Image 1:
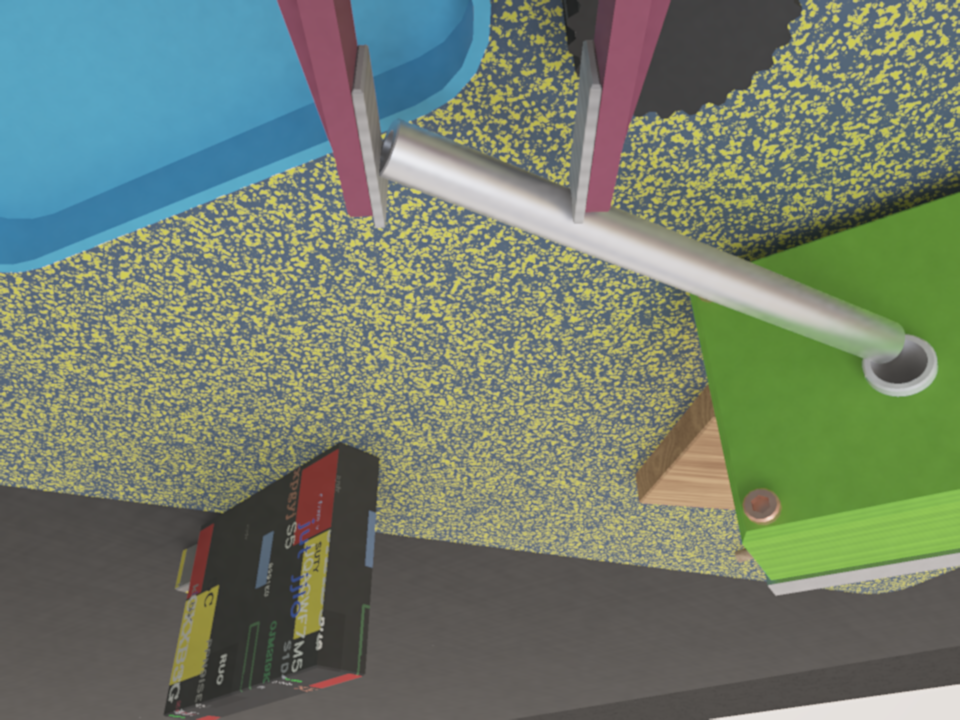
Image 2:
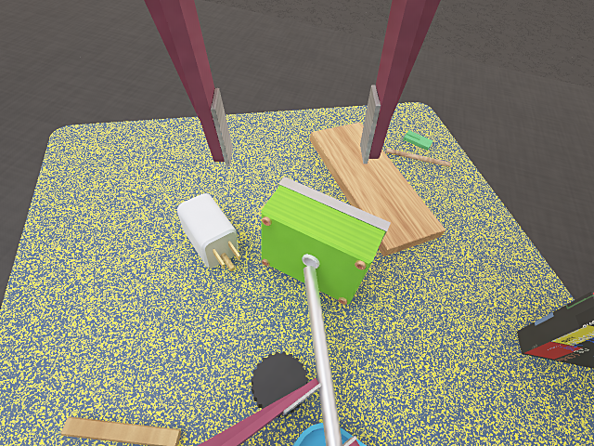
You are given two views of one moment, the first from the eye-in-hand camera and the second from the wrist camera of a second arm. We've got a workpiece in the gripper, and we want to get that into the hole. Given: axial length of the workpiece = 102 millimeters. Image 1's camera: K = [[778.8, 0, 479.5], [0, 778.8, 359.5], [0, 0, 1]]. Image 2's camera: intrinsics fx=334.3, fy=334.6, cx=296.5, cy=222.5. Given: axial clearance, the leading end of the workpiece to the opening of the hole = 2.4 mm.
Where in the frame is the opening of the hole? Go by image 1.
(898, 361)
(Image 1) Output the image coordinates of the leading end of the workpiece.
(884, 342)
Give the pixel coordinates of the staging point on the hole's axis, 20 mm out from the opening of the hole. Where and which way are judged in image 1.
(886, 304)
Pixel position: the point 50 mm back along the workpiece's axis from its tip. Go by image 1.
(678, 260)
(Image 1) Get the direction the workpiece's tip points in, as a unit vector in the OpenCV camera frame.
[0.89, 0.26, 0.38]
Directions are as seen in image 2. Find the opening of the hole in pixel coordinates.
(309, 262)
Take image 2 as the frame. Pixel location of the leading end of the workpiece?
(309, 268)
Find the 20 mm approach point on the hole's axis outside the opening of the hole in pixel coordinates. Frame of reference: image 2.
(296, 286)
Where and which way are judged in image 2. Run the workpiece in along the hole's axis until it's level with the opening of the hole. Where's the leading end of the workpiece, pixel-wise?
(310, 266)
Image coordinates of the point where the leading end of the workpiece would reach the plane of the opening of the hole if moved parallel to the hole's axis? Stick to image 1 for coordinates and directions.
(886, 348)
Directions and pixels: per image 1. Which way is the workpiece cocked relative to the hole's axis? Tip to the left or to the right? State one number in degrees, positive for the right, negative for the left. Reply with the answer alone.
33
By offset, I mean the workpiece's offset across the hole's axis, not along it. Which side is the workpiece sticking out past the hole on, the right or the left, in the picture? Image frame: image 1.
left
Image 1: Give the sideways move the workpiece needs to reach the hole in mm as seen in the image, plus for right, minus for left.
+2 mm
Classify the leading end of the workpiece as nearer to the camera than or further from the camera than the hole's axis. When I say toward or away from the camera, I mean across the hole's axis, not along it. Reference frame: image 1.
Further
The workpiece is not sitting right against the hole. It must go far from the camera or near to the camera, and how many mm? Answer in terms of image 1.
Near to the camera, by 3 mm.
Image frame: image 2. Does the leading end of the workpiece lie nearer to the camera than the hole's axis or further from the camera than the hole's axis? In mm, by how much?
Further, 3 mm
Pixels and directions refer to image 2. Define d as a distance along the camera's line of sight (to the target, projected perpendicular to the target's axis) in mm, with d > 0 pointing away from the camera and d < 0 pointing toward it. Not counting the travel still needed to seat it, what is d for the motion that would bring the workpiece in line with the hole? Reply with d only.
-3
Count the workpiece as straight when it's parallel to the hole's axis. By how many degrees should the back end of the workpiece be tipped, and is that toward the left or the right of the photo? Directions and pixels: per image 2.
33°, toward the left.
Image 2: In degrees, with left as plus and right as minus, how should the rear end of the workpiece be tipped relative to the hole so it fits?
+33°
